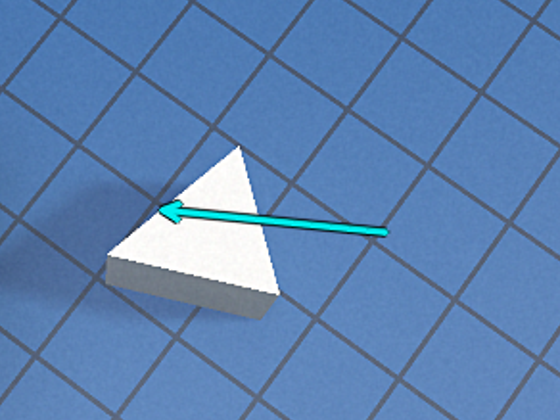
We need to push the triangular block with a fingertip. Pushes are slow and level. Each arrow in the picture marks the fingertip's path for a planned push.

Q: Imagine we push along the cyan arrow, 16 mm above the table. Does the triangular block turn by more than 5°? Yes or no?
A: Yes
